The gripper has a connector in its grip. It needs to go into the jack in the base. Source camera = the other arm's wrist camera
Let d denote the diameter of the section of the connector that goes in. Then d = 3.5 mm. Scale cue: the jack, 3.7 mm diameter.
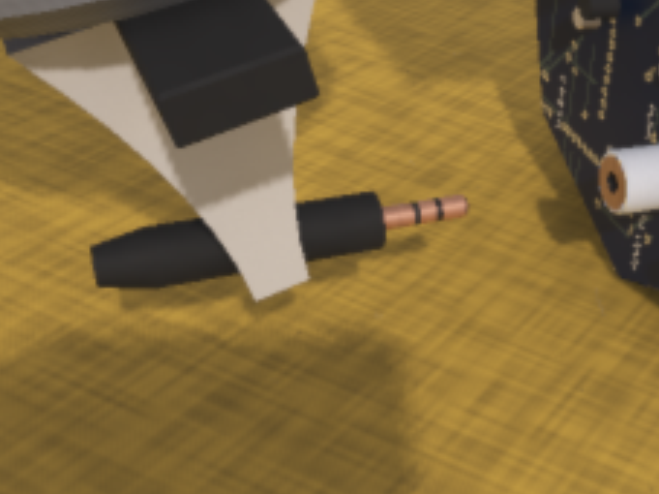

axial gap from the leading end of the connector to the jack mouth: 25.7 mm
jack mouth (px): [612, 182]
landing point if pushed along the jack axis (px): [612, 185]
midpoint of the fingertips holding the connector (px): [264, 257]
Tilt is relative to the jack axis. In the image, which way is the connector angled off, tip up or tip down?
Tip up
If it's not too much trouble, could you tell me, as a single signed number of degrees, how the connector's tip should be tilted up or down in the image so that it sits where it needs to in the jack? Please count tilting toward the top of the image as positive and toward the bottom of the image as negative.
-2°
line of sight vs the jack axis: 63°
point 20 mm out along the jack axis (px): [499, 197]
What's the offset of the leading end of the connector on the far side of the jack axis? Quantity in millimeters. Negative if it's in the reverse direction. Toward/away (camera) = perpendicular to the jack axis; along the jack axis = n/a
0.2
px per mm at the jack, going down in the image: 6.1
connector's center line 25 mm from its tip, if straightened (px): [303, 226]
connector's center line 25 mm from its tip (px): [303, 232]
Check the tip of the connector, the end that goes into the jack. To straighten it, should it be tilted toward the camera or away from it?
Away from it
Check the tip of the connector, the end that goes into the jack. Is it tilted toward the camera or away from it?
Toward the camera
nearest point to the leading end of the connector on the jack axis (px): [465, 202]
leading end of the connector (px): [465, 204]
